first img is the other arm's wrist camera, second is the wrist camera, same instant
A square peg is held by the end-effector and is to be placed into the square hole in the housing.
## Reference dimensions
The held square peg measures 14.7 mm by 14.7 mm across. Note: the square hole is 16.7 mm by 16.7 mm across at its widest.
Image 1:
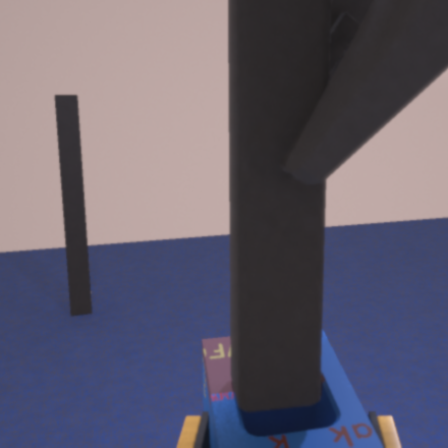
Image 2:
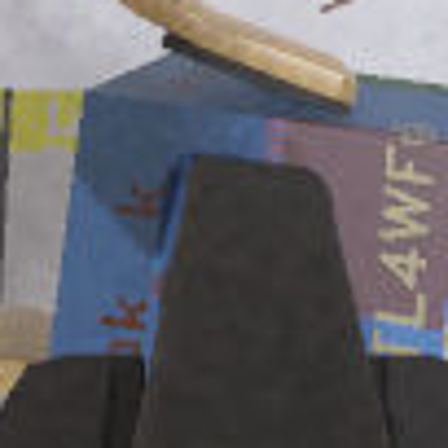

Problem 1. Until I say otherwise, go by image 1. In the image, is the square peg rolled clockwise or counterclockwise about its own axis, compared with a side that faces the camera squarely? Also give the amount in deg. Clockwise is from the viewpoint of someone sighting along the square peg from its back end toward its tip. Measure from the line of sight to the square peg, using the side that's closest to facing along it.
counterclockwise, 11°

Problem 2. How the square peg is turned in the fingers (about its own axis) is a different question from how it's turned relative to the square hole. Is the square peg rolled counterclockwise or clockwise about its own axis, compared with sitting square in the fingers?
clockwise

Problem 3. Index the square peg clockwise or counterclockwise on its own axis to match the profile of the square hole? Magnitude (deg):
counterclockwise, 1°

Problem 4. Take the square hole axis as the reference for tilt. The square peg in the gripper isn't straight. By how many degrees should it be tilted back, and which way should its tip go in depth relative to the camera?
9°, tip away from the camera

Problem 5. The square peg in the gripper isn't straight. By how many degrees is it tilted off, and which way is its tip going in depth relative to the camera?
9°, tip toward the camera

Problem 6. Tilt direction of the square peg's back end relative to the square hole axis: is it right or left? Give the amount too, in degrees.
left, 1°
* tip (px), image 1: (273, 389)
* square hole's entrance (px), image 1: (284, 397)
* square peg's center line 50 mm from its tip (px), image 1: (276, 115)
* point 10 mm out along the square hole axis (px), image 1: (285, 351)
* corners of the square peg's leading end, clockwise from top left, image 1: (234, 375), (299, 369), (317, 404), (243, 412)
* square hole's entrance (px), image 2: (241, 253)
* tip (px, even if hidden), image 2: (250, 238)
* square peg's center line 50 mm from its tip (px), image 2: (251, 425)
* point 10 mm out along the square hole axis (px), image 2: (225, 276)
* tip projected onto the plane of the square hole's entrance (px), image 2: (252, 235)
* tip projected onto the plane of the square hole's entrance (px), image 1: (273, 395)
